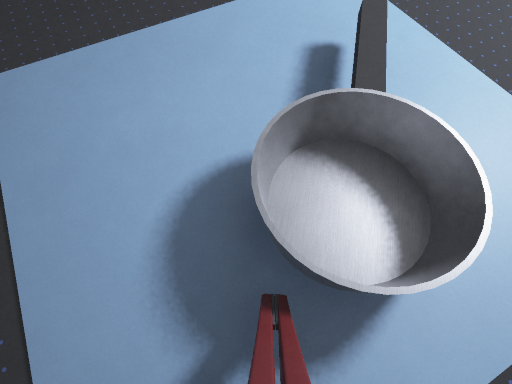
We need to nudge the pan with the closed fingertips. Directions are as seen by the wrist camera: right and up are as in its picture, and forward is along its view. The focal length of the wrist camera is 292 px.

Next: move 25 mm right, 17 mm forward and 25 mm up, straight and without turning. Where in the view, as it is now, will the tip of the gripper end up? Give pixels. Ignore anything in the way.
(310, 248)

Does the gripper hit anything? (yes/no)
yes

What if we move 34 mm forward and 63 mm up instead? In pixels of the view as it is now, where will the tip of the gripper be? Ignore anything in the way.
(271, 189)

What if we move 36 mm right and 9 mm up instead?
(334, 281)

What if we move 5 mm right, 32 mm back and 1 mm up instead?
(288, 317)

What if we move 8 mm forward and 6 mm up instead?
(273, 282)

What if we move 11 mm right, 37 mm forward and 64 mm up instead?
(286, 188)

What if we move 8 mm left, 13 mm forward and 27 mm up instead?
(260, 246)
